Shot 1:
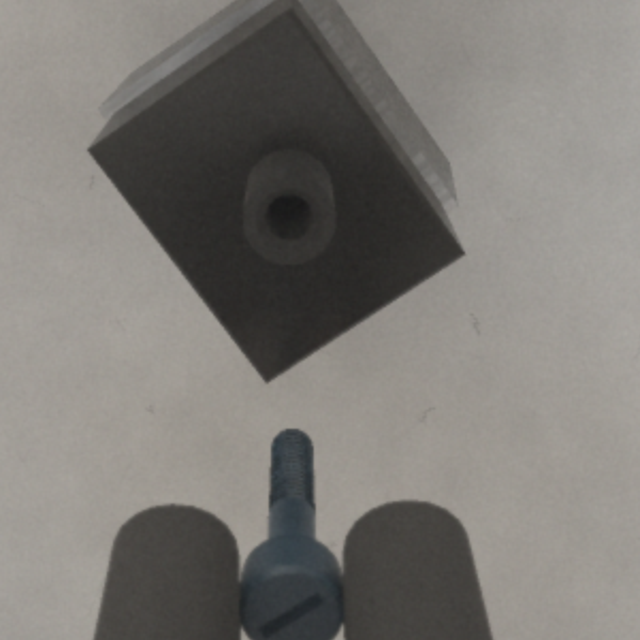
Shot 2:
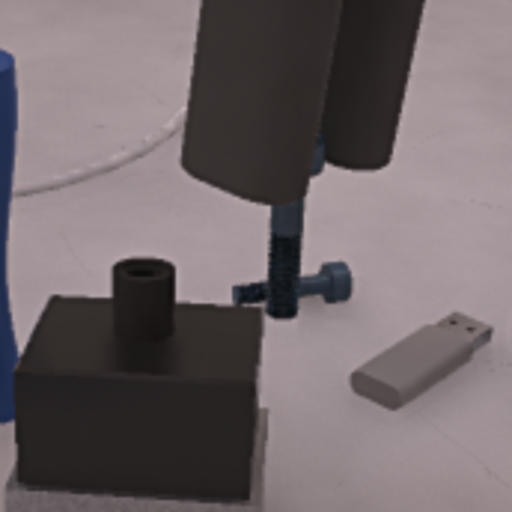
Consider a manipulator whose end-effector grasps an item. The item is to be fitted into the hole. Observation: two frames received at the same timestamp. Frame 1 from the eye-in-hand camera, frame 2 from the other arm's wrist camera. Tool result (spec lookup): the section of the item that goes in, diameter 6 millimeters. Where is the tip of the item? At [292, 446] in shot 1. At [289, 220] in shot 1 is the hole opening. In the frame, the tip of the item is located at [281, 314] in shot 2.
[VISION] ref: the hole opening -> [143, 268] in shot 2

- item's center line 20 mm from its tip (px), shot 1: [291, 539]
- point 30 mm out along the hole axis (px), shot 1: [290, 317]
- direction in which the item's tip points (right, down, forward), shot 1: [0.01, -0.20, 0.98]
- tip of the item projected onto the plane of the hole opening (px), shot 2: [281, 314]
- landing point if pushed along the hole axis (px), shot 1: [292, 446]

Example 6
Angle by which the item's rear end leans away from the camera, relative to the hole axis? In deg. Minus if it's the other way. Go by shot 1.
0

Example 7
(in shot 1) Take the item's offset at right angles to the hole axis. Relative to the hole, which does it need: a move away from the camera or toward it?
toward

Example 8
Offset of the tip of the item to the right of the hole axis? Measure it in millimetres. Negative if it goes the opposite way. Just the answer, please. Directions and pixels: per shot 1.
+0.1
